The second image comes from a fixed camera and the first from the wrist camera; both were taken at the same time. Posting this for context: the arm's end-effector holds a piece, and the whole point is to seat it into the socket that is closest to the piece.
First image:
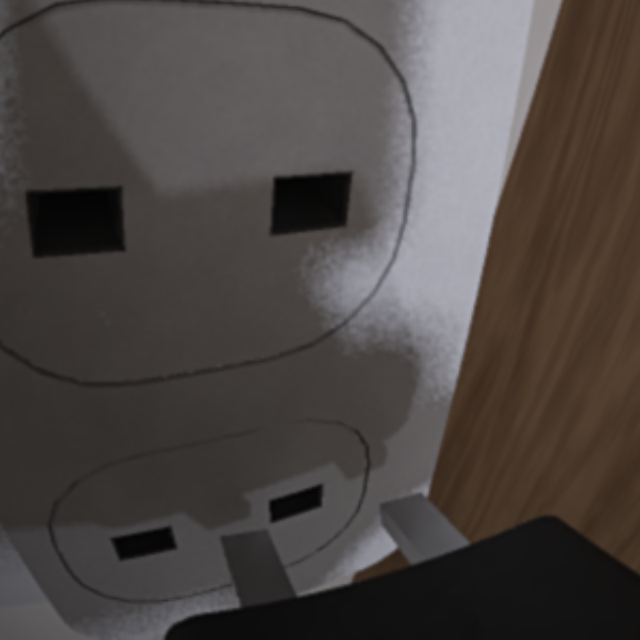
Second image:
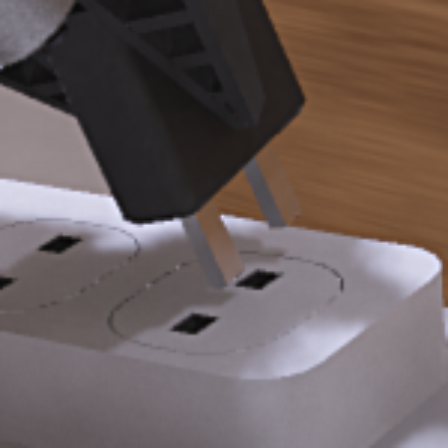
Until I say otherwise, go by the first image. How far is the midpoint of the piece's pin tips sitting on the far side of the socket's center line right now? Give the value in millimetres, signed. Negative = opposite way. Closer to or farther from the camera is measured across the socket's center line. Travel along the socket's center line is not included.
2.7
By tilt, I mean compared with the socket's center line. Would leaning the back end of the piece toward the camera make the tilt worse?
Yes
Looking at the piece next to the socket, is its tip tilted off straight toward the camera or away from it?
Its tip is tilted off away from the camera.
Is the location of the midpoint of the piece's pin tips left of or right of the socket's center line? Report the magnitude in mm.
right, 12.3 mm
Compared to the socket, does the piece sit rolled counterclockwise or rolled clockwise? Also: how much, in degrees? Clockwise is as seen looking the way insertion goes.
0 deg
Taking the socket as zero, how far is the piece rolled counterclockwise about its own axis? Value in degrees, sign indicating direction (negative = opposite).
0
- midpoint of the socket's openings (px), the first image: (222, 525)
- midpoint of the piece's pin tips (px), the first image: (324, 525)
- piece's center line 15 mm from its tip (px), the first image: (369, 597)
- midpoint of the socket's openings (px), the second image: (226, 301)
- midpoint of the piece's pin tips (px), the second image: (258, 250)
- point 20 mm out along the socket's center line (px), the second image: (218, 200)
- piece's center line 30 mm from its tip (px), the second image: (195, 111)
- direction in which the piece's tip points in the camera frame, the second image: [0.40, 0.88, 0.27]
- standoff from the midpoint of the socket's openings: 5.3 mm
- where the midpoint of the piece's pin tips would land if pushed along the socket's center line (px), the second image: (260, 276)
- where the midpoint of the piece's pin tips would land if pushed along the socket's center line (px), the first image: (306, 498)
